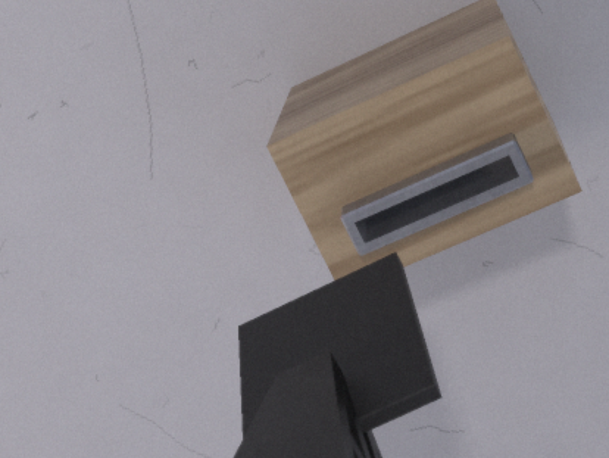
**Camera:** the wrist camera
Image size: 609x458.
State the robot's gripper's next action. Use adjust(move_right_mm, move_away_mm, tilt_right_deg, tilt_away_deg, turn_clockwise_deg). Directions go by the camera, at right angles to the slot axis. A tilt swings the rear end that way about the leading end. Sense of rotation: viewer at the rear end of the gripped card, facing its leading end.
adjust(15.5, -7.5, -9, -7, 0)
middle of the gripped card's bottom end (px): (319, 294)
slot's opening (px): (435, 199)
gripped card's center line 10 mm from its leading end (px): (325, 333)
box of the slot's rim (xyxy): [354, 155, 519, 243]
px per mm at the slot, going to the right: 6.7
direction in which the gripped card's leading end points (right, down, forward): [-0.03, -0.33, 0.94]
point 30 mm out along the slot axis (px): (439, 271)
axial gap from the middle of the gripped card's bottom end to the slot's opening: 23 mm
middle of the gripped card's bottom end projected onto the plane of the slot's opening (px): (330, 237)
